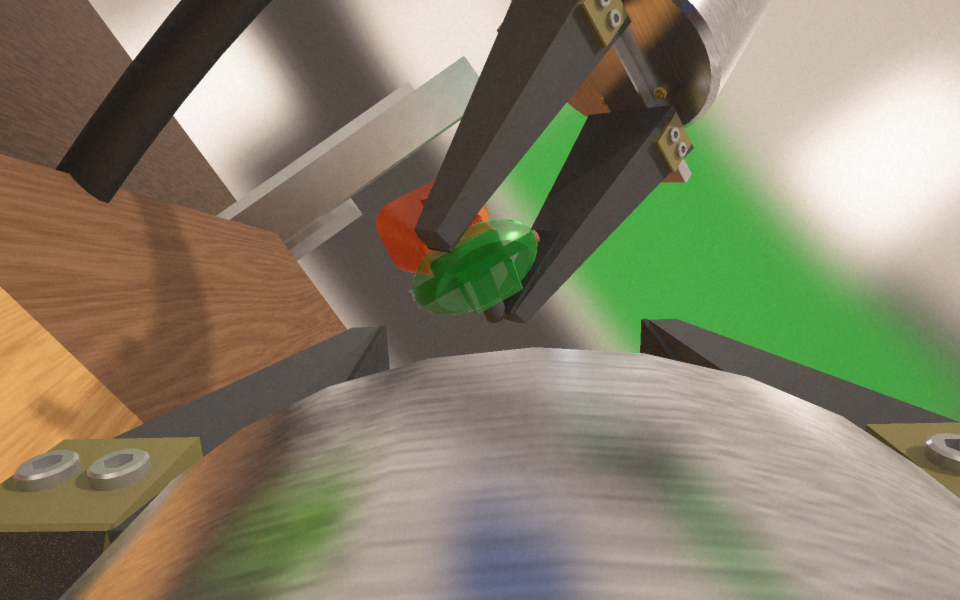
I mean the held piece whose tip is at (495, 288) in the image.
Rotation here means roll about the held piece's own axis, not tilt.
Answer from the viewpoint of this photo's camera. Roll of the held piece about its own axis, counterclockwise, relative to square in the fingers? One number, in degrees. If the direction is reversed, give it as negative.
-18
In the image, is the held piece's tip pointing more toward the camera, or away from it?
toward
